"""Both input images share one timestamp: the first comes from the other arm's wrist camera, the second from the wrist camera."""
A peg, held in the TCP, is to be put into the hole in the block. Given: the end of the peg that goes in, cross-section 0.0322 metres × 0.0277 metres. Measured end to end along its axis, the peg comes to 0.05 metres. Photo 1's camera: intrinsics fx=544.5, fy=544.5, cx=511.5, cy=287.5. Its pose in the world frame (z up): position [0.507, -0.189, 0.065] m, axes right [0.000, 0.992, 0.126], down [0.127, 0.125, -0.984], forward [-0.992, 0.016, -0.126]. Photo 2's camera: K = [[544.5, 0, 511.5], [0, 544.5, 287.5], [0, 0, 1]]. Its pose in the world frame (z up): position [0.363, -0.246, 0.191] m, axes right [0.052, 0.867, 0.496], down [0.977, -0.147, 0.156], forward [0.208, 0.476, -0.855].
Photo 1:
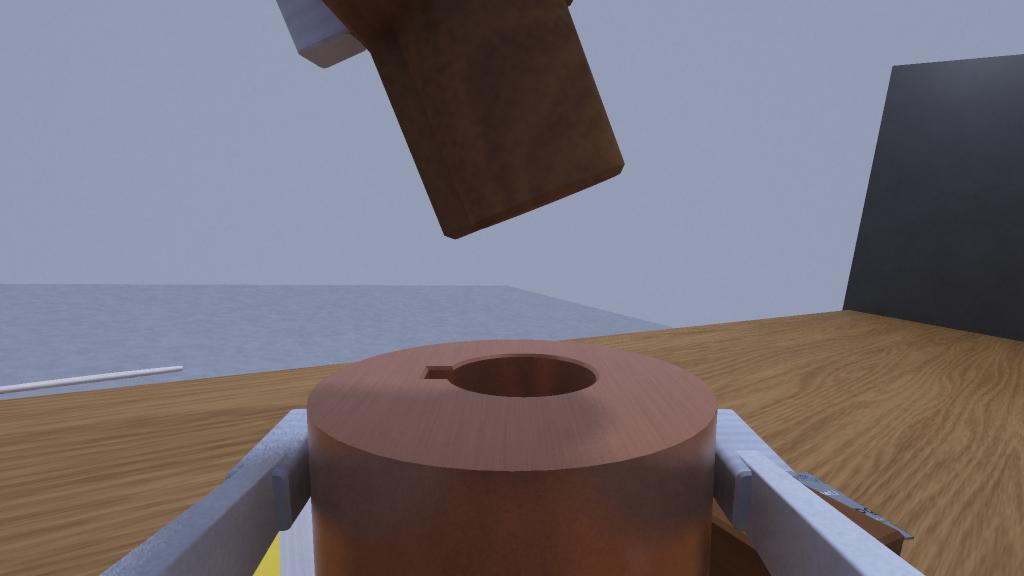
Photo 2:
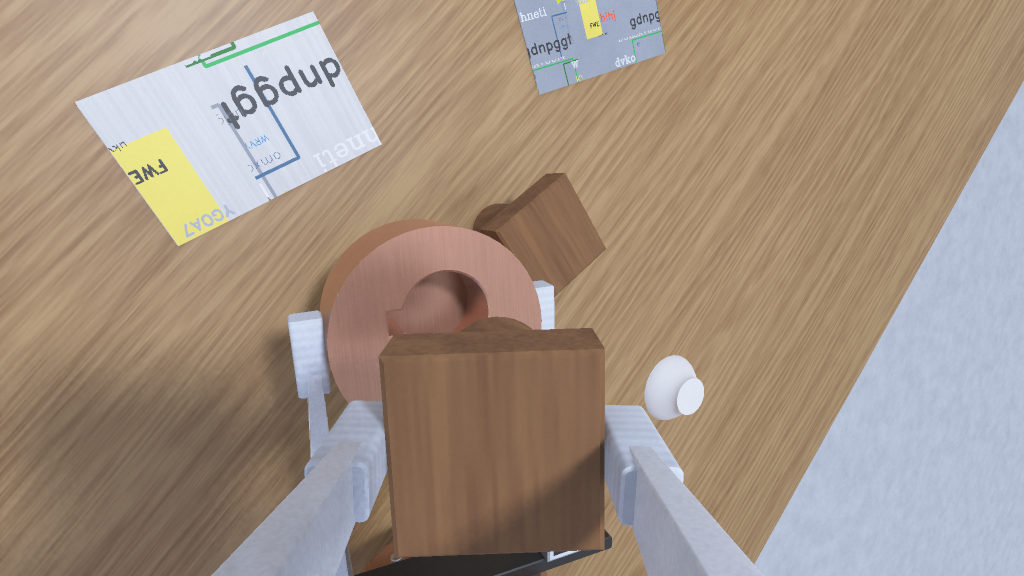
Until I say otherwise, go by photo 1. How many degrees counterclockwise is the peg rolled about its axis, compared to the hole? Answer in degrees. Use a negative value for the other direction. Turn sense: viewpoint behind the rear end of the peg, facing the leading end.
-1
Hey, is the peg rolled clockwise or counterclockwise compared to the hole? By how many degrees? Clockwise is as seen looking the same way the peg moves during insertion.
Clockwise, 1°
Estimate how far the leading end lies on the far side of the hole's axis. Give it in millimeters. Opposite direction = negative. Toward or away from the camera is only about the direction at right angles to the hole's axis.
-7
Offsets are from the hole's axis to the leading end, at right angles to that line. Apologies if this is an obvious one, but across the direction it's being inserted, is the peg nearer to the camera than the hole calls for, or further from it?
nearer
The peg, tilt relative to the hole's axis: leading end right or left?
Right
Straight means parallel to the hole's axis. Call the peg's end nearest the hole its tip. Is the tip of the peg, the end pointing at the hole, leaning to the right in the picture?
Yes
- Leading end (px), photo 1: [549, 202]
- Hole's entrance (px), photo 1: [522, 372]
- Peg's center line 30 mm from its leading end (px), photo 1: [483, 30]
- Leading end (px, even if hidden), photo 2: [498, 366]
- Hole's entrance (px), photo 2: [447, 315]
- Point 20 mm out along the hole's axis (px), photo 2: [466, 331]
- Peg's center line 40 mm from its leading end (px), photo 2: [496, 434]
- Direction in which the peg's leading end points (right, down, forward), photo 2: [-0.02, -0.19, 0.98]
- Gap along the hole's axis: 32 mm
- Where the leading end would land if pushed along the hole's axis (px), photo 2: [462, 335]
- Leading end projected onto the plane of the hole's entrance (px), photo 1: [547, 383]
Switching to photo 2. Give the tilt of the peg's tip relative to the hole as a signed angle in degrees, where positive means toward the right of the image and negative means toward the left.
+21°
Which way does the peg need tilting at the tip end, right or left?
Left
